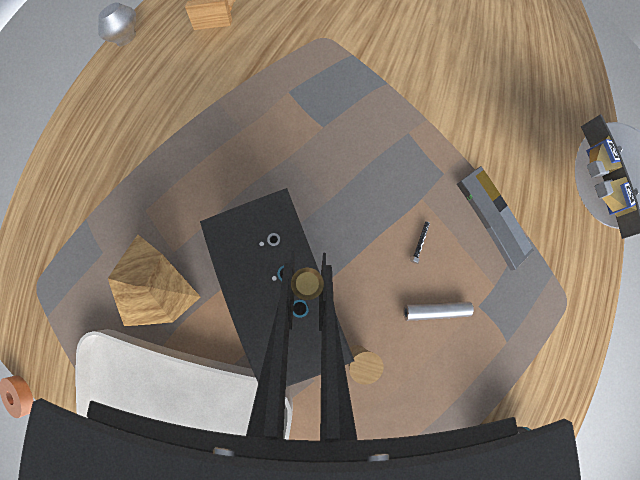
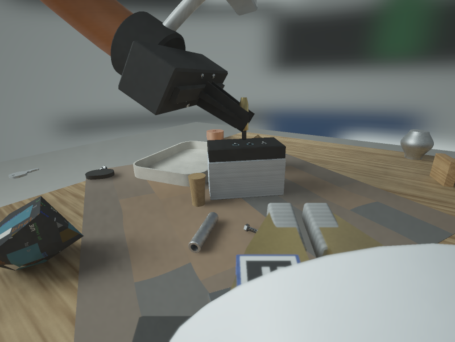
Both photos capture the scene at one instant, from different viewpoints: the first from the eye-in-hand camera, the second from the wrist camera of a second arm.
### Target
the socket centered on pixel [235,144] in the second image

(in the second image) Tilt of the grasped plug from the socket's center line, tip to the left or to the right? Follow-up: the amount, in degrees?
0°
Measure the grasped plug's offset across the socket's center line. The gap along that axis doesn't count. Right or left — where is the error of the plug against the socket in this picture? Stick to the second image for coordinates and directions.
Right
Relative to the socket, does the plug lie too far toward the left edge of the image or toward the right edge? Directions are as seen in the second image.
It lies too far toward the right edge.
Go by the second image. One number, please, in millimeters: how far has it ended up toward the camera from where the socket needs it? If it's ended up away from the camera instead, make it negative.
+5 mm
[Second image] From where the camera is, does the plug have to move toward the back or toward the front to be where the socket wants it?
back
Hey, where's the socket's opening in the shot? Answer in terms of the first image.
(299, 308)
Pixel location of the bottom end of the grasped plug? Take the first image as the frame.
(307, 285)
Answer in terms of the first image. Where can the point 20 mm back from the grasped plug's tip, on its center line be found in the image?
(307, 284)
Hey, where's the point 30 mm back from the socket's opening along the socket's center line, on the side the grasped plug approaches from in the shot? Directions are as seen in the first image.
(297, 313)
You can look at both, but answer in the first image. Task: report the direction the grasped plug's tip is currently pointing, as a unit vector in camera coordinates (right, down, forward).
[-0.04, 0.16, 0.99]
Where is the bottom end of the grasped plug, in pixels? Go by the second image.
(244, 139)
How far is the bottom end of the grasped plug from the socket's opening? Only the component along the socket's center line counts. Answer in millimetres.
7 mm
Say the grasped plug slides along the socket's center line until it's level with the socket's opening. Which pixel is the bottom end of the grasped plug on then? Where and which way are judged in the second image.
(244, 145)
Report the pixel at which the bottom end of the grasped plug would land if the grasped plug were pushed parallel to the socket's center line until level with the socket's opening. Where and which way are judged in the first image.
(307, 285)
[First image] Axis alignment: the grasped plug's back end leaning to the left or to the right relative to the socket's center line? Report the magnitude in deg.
0°
